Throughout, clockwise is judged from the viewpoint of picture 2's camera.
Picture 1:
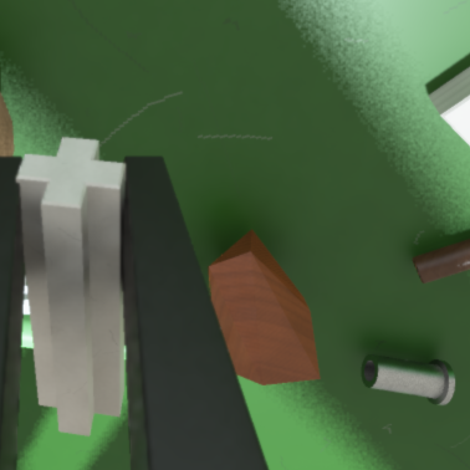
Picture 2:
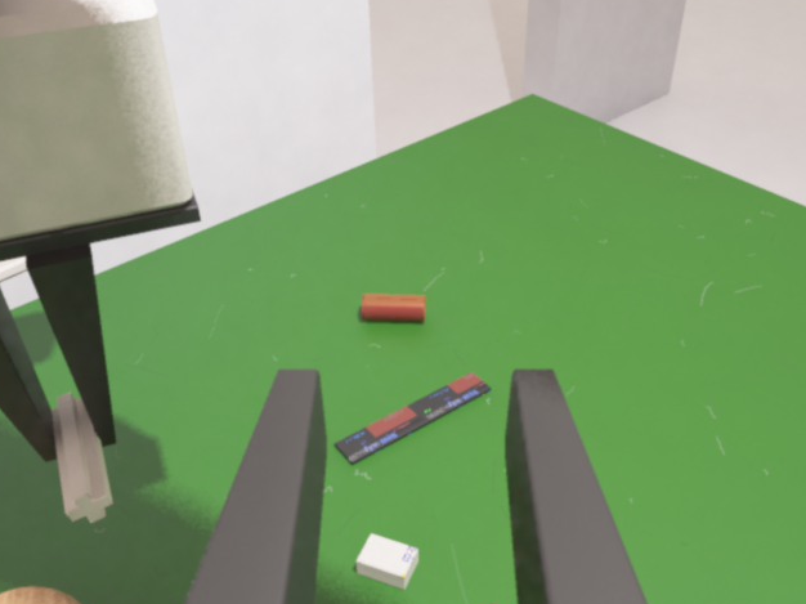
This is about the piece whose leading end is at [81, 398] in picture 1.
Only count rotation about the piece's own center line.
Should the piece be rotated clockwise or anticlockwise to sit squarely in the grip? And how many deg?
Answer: 10.8° clockwise
